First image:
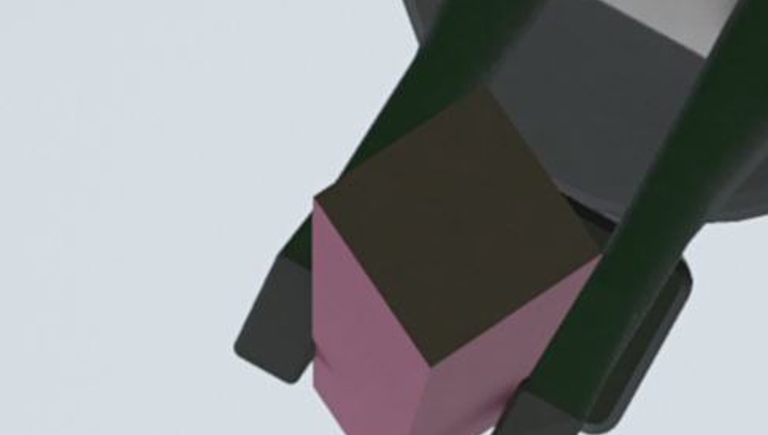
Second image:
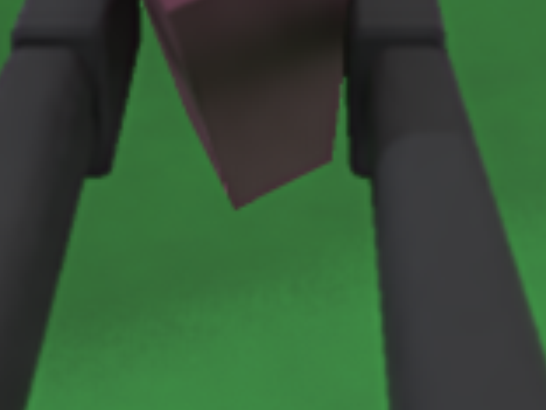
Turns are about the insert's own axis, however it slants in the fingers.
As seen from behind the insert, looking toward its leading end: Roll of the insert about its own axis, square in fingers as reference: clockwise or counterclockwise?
counterclockwise
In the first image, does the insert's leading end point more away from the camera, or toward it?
toward
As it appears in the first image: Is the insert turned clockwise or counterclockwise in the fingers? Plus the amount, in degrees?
27 degrees clockwise
